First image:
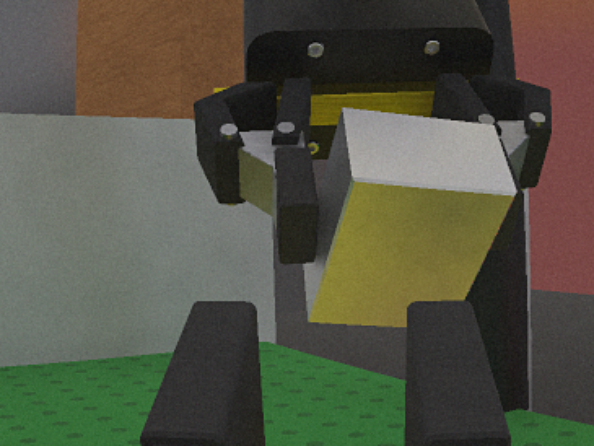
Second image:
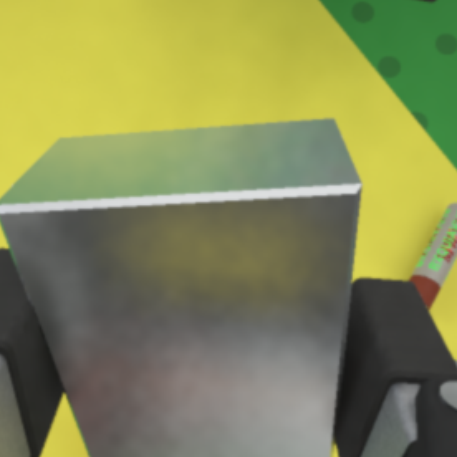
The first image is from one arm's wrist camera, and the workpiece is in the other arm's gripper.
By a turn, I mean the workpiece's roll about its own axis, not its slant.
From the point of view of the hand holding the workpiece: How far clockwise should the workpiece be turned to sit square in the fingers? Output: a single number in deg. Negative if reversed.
9
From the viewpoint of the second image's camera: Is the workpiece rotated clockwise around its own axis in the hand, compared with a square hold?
No
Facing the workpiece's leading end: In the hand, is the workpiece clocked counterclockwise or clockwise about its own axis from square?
Clockwise
